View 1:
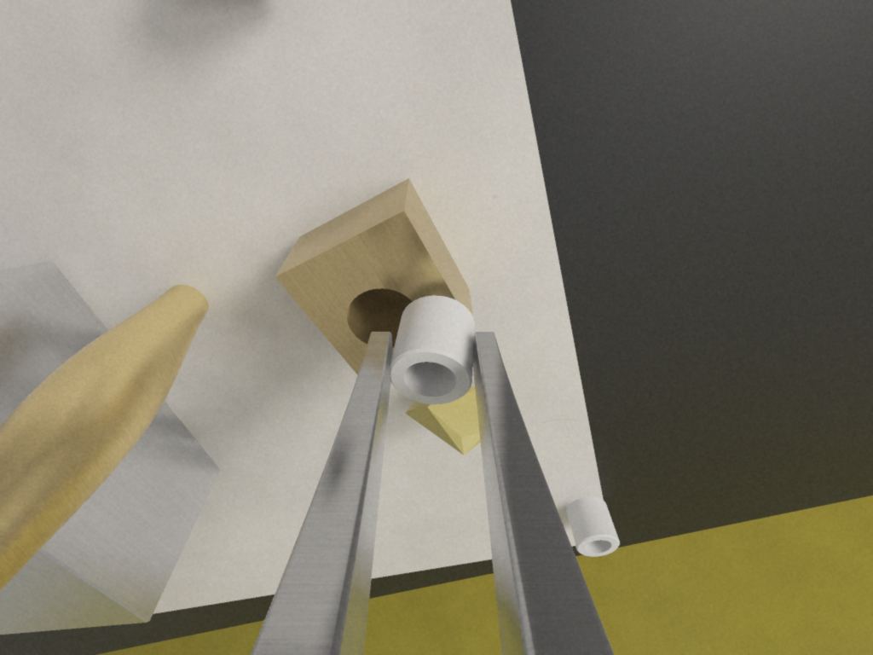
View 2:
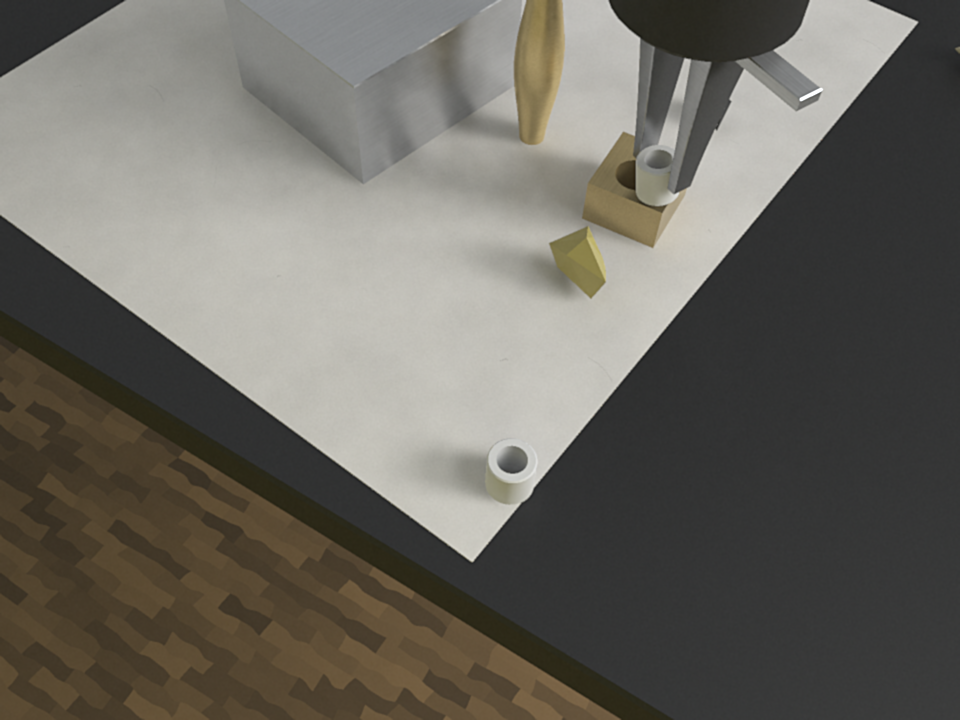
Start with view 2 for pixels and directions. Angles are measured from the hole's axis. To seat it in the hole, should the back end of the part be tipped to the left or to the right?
right
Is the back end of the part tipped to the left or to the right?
left
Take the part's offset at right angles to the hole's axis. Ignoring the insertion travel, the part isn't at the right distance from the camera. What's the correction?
Move it farther from the camera.
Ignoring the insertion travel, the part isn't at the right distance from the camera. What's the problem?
It's too close to the camera.
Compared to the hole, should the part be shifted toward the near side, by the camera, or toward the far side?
Toward the far side, 9.8 mm.
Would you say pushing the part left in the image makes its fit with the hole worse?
No
